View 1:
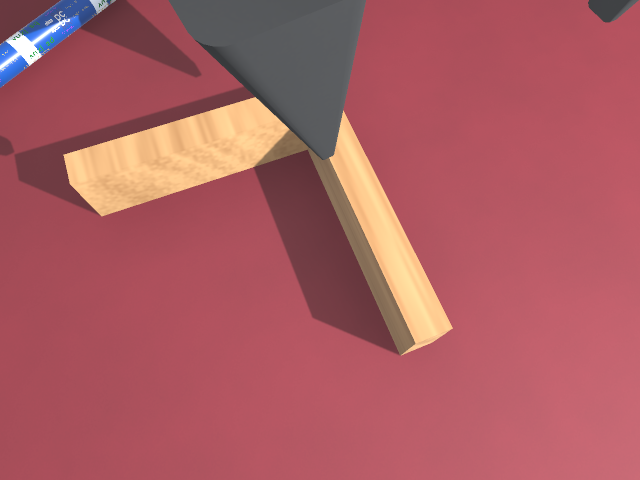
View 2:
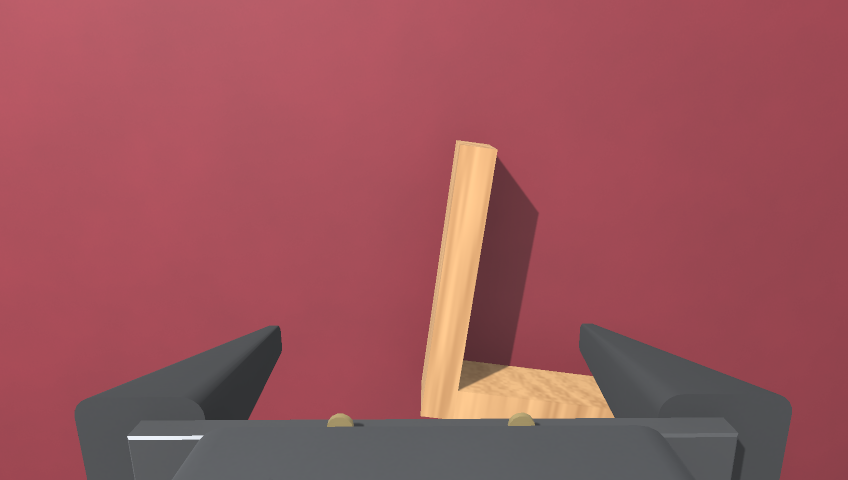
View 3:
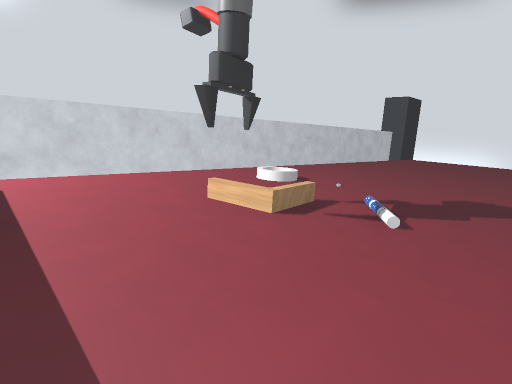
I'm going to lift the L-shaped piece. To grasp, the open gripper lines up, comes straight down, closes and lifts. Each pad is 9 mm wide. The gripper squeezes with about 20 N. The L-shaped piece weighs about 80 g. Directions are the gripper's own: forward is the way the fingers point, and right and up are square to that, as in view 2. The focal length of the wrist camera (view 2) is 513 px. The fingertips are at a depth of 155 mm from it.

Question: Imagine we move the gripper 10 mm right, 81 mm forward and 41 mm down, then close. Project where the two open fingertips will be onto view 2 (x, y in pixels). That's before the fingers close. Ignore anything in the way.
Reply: (356, 344) and (546, 343)

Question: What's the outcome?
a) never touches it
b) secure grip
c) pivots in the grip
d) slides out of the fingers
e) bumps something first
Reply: a

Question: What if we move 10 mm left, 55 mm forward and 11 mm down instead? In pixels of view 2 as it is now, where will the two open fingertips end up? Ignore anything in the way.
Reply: (296, 306) and (515, 304)

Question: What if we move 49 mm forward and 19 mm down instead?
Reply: (318, 328) and (541, 326)

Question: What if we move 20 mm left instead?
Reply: (216, 338) and (514, 336)

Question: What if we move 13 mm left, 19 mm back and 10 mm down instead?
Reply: (216, 403) and (548, 401)
